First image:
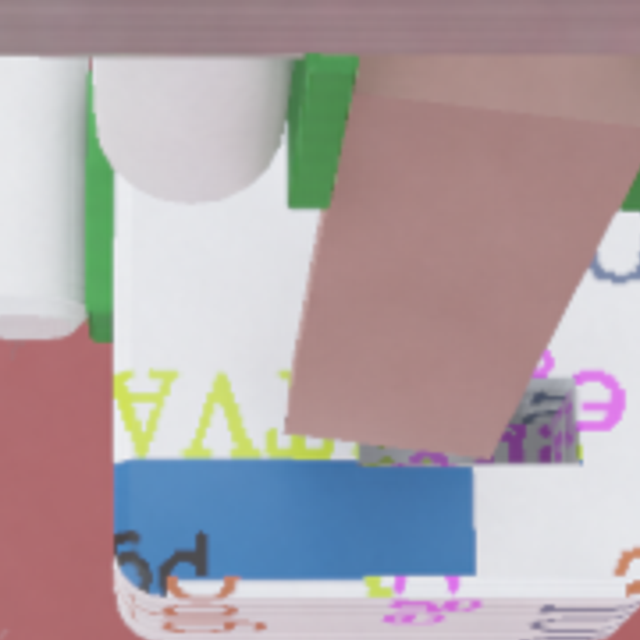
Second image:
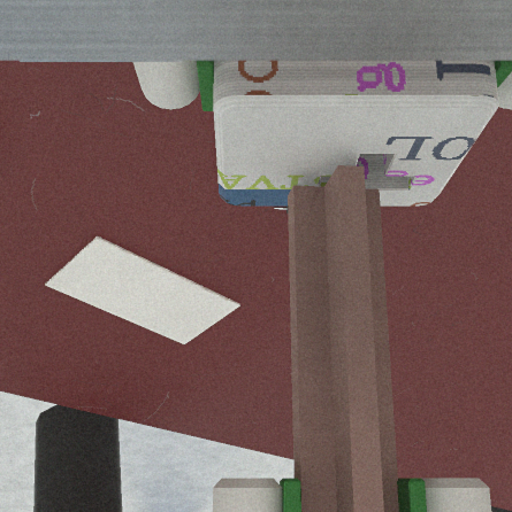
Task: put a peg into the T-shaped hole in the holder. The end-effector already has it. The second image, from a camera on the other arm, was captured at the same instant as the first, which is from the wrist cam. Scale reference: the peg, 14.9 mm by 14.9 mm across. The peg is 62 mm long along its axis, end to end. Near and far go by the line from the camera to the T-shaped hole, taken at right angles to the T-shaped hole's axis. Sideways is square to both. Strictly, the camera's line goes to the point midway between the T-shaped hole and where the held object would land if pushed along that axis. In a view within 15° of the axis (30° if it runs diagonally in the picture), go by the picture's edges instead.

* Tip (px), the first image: (397, 348)
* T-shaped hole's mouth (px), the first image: (466, 357)
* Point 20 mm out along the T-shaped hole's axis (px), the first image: (503, 267)
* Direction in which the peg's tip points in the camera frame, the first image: [-0.02, 0.24, 0.97]
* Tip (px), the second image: (339, 182)
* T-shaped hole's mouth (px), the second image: (370, 173)
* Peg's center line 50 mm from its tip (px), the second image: (354, 500)
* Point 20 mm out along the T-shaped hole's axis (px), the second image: (377, 289)
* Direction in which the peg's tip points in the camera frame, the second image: [0.00, -0.94, 0.34]
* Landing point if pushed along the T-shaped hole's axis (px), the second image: (339, 172)
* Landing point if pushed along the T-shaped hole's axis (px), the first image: (394, 355)

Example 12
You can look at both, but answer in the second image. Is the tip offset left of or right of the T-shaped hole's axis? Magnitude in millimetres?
Left, 5.1 mm

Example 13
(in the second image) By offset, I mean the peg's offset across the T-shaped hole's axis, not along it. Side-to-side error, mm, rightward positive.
-5.1 mm

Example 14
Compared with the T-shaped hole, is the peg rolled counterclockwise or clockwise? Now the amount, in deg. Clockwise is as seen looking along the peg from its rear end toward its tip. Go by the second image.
Clockwise, 7.1 degrees

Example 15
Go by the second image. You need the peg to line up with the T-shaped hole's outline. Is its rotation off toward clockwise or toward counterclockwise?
It's off toward clockwise.

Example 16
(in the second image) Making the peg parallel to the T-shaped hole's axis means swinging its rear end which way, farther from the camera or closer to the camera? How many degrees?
0.0 degrees

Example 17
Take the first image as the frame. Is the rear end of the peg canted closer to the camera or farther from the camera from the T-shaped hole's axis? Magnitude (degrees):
0.0 degrees
